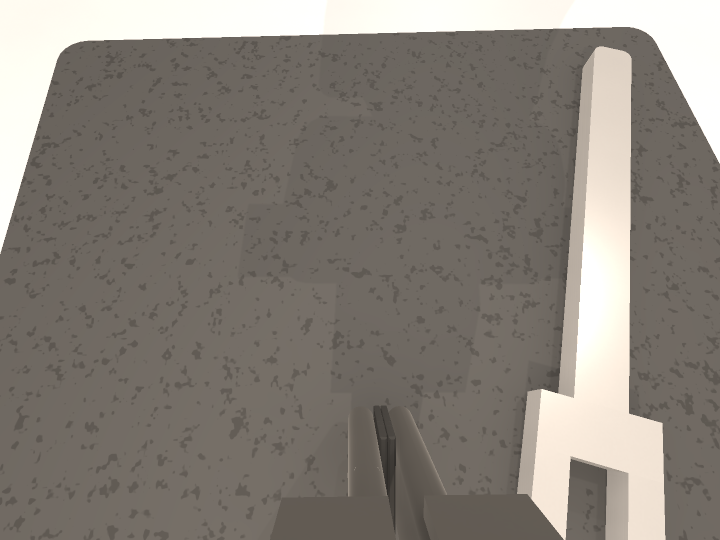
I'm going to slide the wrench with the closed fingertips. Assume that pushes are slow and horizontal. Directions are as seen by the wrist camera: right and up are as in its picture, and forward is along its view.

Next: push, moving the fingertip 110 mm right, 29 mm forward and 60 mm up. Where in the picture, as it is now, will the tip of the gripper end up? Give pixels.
[674, 245]

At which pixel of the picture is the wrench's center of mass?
[597, 261]

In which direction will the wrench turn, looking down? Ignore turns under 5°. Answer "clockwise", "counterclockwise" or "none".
counterclockwise
